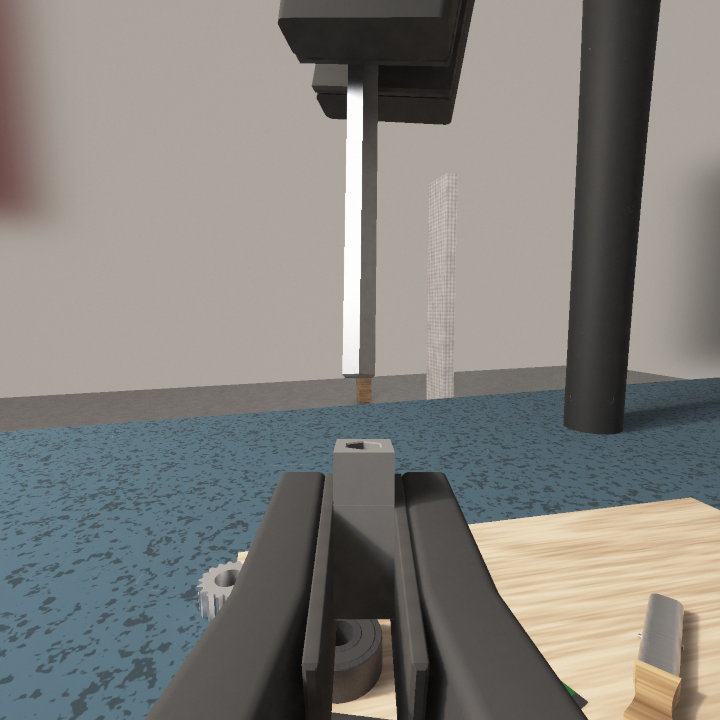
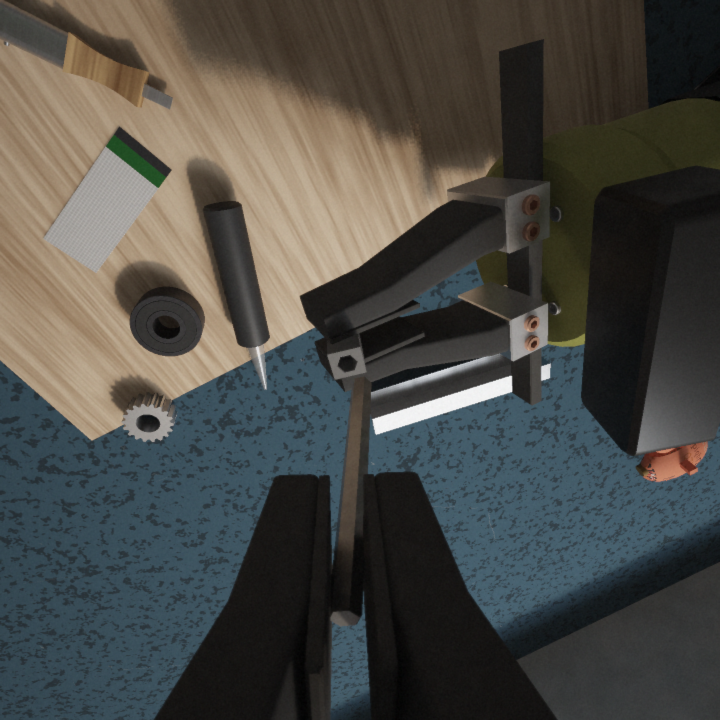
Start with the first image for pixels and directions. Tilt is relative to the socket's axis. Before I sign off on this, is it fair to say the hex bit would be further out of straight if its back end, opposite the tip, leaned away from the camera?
Yes
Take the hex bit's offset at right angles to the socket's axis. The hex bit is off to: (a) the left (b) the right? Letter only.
a
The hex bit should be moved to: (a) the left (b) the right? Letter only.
b
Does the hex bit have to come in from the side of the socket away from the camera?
No
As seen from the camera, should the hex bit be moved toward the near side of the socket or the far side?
far
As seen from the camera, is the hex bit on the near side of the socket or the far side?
near
